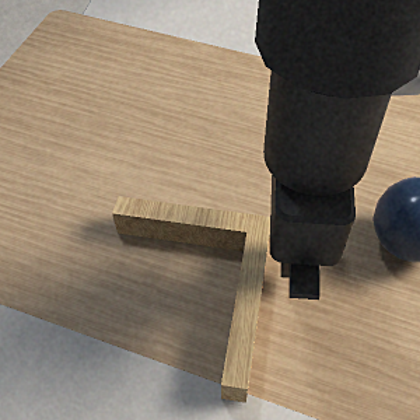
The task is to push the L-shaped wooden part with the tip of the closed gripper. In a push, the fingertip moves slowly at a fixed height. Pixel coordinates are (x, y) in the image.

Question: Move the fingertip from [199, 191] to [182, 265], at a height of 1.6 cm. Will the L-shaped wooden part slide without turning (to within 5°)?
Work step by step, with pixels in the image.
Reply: In the image, it goes mostly down.
The center of mass is at [217, 265].
The push's line passes left of the center of mass.
Pushing down, left of the center of mass, turns it counterclockwise.
Answer: No.
